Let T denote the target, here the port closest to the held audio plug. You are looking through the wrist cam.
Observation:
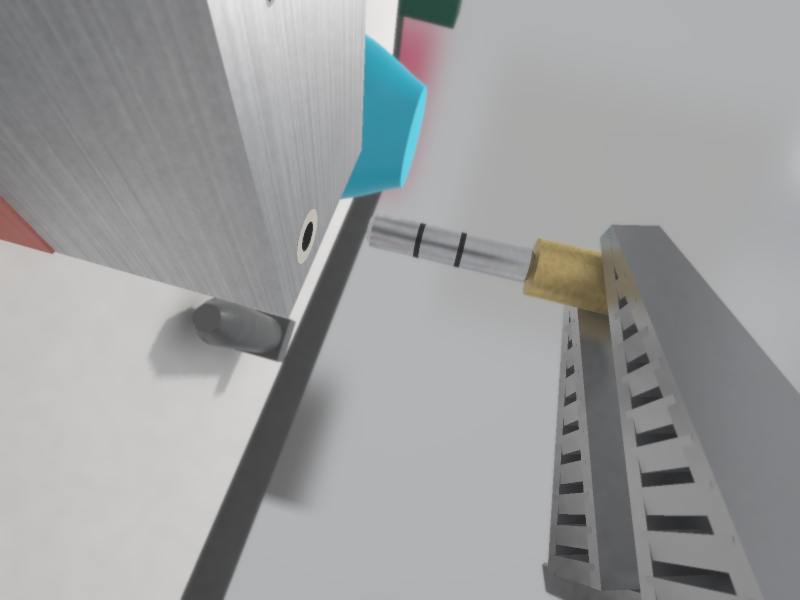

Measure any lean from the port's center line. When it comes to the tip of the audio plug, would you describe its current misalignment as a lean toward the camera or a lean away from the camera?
Away
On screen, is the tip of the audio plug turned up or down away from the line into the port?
down
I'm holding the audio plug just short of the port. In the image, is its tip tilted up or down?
Down
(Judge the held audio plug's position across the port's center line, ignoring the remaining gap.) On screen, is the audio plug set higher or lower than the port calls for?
higher
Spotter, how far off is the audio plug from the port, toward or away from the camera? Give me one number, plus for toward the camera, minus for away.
+19 mm
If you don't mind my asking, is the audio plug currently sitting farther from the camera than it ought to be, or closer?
closer
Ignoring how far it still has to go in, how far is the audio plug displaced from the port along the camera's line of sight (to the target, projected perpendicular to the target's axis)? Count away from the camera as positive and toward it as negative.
-19 mm
